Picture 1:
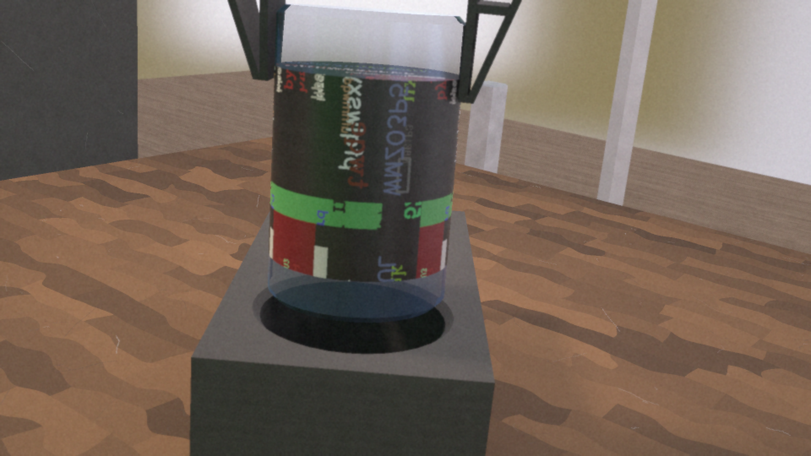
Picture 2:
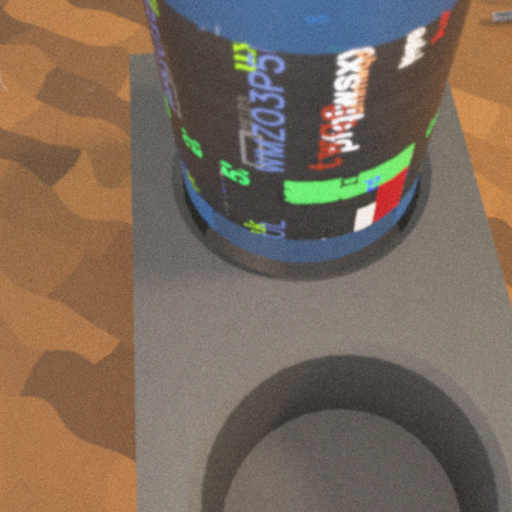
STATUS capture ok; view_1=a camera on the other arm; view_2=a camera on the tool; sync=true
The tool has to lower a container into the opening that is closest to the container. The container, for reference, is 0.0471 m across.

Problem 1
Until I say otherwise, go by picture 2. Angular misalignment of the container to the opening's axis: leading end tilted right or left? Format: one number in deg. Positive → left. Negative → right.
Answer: 1

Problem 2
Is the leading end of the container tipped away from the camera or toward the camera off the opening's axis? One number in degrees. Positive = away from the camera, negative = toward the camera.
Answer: 3

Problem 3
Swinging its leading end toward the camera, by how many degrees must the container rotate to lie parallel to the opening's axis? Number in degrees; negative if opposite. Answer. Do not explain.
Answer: 3

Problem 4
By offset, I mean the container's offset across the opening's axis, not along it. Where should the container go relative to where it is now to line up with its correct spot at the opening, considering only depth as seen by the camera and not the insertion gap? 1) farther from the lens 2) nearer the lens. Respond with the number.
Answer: 1
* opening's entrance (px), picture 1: [353, 309]
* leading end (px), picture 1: [356, 294]
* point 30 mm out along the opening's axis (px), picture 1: [362, 202]
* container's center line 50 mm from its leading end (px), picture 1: [367, 107]
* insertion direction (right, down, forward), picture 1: [-0.09, 0.95, 0.31]
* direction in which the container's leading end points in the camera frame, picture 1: [-0.07, 0.97, 0.25]
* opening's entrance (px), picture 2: [301, 166]
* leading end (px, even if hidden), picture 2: [301, 161]
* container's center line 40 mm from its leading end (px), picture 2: [305, 18]
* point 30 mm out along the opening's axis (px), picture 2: [300, 63]
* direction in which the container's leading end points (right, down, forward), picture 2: [-0.03, 0.43, 0.90]
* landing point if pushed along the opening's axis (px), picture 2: [301, 172]
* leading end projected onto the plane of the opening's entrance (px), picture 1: [355, 307]
